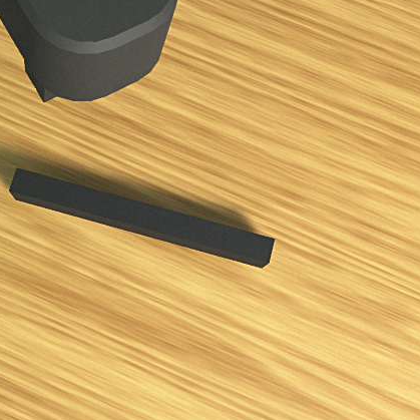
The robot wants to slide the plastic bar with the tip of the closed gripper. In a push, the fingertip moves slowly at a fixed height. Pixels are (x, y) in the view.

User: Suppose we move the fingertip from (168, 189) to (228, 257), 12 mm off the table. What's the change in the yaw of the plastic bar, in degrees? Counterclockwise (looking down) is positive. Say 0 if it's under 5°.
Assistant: -14
